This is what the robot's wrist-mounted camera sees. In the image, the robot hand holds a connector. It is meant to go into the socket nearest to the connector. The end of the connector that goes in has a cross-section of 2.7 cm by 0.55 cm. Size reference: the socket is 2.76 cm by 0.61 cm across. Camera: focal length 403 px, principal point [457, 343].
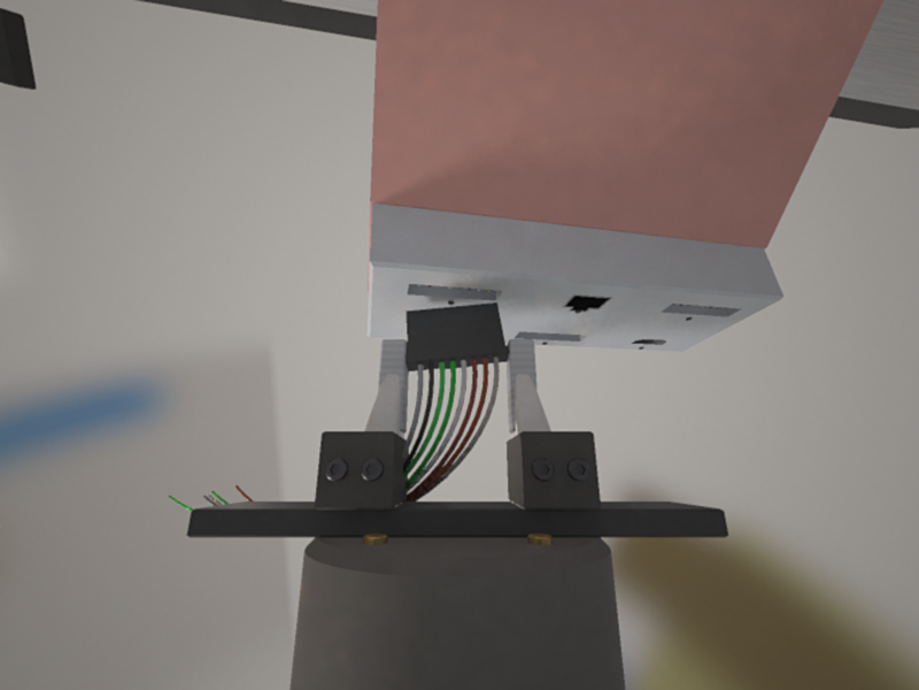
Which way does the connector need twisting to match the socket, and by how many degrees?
Clockwise, 12°

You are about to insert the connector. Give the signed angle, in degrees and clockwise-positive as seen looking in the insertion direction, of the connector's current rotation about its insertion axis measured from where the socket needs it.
-12°

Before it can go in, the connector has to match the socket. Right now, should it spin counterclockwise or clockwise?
clockwise

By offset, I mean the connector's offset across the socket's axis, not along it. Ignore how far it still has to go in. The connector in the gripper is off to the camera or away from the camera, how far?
Away from the camera, 4 mm.

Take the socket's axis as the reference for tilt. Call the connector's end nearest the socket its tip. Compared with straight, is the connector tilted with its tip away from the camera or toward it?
It's tilted with its tip away from the camera.

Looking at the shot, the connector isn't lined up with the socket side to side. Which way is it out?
Left

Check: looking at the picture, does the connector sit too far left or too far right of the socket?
Too far left

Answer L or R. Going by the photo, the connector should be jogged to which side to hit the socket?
R

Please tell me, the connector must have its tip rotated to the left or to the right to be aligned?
To the right.

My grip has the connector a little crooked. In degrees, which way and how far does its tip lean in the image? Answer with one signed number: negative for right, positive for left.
4°

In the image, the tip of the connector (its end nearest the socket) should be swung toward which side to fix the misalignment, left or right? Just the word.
right
